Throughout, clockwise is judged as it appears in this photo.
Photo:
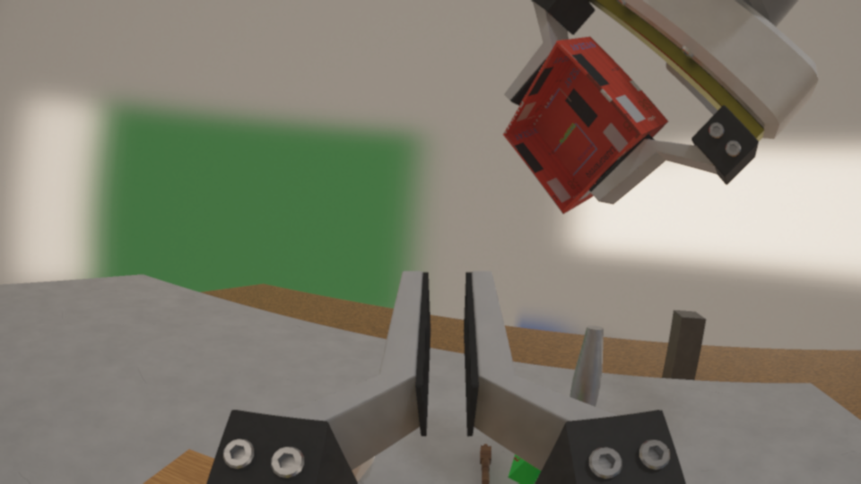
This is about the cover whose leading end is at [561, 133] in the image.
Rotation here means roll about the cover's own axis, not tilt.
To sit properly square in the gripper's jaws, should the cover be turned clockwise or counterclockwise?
Counterclockwise
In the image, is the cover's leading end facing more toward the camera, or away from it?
Toward
